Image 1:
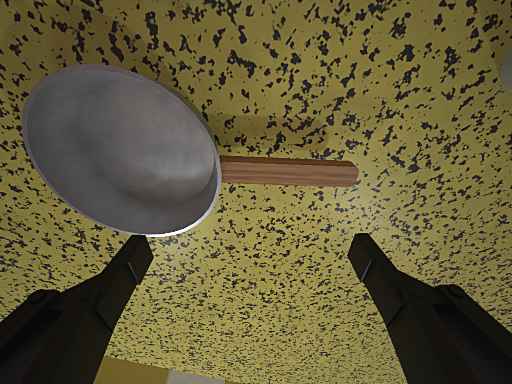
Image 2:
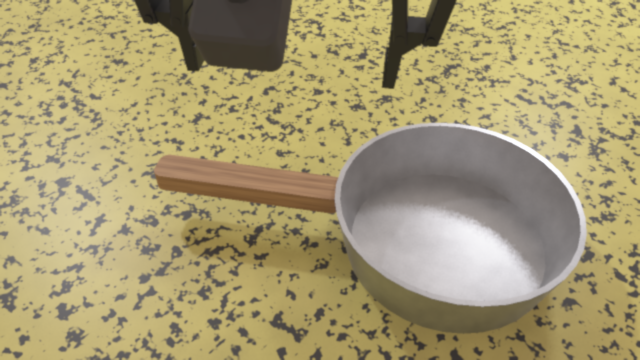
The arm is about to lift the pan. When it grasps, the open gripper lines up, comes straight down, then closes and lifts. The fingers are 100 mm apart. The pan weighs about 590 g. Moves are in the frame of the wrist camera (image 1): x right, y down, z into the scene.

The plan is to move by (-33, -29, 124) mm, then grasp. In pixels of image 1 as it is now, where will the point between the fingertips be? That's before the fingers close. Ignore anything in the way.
(223, 190)

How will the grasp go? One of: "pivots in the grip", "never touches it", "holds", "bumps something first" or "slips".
pivots in the grip

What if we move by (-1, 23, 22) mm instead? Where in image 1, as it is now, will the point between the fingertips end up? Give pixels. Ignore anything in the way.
(250, 274)

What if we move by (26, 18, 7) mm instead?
(299, 275)

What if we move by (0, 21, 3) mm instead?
(251, 285)
